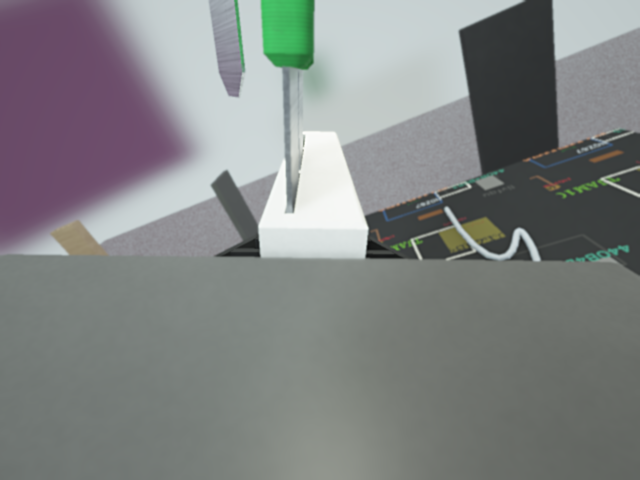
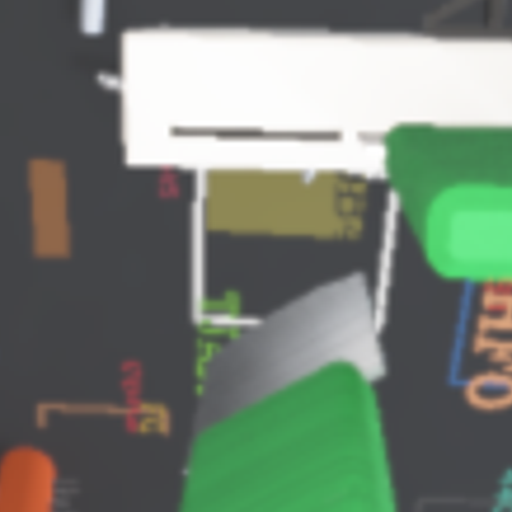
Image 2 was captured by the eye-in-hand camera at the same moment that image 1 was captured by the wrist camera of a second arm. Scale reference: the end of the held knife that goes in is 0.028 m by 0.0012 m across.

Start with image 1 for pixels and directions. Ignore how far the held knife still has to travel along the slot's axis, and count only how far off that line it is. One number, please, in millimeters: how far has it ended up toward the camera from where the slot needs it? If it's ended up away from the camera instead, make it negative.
+2.5 mm

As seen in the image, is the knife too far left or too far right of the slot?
Too far left

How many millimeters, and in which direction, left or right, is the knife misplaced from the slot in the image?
25.9 mm, left

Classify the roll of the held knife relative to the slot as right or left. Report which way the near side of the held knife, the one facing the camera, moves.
right
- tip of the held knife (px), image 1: (234, 96)
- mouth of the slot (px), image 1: (302, 140)
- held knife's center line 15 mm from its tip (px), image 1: (228, 50)
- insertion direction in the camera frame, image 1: [-0.02, 0.89, 0.46]
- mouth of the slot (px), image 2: (255, 134)
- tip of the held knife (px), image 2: (286, 308)
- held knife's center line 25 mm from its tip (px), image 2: (285, 345)
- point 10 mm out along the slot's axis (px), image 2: (253, 139)
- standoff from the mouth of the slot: 16.3 mm
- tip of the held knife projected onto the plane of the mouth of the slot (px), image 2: (286, 290)
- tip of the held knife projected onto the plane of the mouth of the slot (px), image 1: (238, 141)
